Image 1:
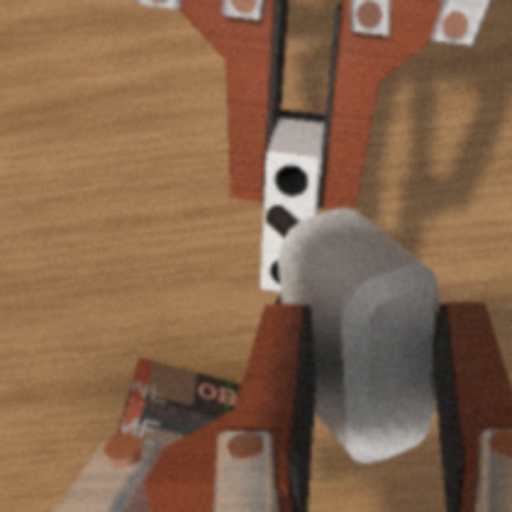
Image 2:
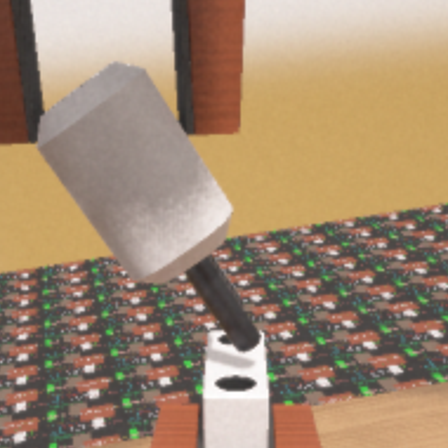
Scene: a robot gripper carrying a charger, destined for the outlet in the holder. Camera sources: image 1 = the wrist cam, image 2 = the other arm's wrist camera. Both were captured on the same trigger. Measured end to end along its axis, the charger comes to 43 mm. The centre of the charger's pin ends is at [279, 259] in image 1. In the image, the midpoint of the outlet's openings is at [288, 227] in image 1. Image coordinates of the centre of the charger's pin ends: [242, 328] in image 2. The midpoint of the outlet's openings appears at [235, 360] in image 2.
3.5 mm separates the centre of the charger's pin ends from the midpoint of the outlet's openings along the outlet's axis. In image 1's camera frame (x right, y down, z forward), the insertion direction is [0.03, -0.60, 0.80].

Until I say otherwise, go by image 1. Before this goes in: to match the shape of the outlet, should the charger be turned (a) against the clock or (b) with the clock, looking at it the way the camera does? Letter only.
b
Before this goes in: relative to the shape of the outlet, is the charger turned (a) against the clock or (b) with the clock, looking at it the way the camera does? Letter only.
a
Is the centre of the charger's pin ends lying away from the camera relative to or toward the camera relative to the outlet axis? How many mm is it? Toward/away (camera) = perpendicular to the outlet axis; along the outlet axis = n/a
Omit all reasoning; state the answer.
Away, 5.1 mm
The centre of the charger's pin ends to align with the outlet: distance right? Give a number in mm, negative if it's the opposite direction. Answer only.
0.4
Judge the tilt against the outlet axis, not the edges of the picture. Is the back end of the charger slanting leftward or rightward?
It slants rightward.
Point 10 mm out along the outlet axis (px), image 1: [282, 253]
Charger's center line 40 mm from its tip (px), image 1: [392, 370]
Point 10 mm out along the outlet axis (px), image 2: [235, 298]
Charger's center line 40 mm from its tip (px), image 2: [91, 103]
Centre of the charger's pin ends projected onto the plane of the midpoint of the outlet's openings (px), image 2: [242, 348]
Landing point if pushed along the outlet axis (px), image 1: [281, 250]
